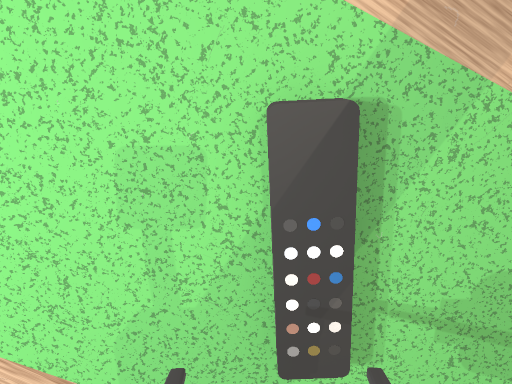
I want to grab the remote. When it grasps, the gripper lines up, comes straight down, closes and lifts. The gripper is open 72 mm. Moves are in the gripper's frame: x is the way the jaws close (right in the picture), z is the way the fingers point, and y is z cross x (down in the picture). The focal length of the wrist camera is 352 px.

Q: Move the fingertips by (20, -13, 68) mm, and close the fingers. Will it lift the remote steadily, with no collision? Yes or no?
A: Yes
